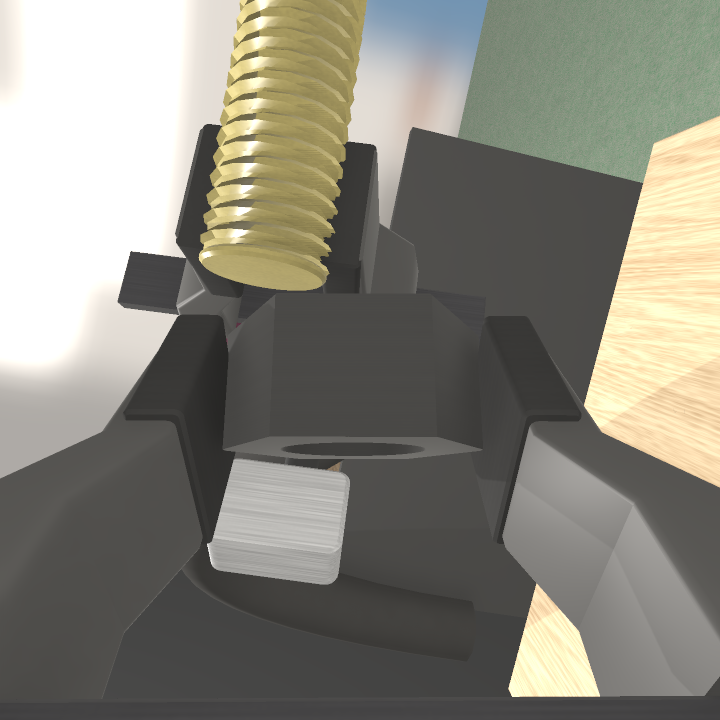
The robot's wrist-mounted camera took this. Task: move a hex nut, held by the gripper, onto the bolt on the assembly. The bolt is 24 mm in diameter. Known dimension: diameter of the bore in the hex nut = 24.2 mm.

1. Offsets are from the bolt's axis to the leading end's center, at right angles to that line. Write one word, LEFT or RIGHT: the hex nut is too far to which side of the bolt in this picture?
RIGHT

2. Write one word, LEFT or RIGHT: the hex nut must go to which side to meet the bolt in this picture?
LEFT

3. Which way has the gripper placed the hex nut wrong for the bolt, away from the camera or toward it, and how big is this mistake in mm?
Toward the camera, 3.8 mm.

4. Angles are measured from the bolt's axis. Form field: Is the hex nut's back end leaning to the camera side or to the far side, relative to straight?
The back end leans 10° to the camera side.

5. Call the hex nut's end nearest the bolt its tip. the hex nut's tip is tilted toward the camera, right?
no

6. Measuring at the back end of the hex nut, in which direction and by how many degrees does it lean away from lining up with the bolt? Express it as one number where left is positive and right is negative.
-6°

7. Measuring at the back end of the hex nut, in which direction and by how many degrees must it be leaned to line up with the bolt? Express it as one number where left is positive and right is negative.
+6°
